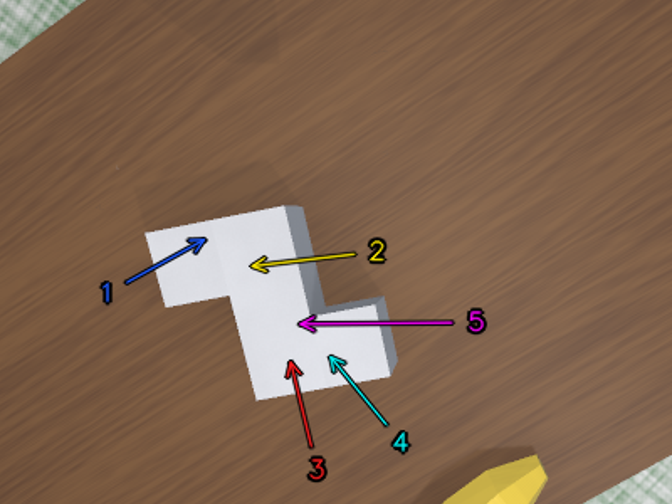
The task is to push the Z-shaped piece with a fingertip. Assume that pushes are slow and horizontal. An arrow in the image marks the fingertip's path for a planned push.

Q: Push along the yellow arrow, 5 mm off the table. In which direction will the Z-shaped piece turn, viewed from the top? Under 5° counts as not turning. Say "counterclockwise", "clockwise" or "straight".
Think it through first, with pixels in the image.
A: The push goes from (354, 254) to (252, 266).
In the image, it goes mostly left.
The center of mass is at (280, 301). Projected to the push's height, it's at (286, 298).
The push's line passes above the center of mass.
Pushing left, above the center of mass, turns it counterclockwise.
Answer: counterclockwise
